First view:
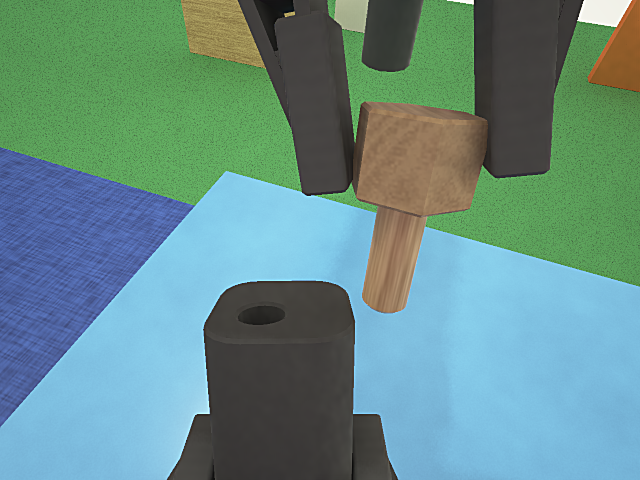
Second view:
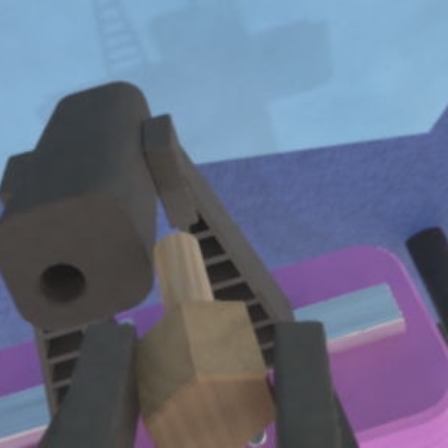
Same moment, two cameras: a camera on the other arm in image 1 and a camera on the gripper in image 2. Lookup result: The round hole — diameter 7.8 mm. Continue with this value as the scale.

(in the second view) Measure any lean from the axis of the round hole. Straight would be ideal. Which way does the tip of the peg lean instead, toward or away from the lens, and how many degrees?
Toward the lens, 7.6°

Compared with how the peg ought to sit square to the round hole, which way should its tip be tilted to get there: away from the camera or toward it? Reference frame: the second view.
Away from the camera

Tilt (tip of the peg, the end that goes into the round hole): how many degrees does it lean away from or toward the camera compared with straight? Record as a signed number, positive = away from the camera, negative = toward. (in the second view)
-7.6°

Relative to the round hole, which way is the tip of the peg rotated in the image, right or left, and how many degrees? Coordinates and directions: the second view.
Left, 9.8 degrees

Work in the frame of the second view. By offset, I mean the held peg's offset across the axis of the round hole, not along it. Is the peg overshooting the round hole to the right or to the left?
right

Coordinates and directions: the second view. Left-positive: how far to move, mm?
17.9 mm

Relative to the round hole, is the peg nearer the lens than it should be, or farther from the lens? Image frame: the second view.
Nearer

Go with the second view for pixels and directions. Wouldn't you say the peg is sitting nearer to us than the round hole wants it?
Yes

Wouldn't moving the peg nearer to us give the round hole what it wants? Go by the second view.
No
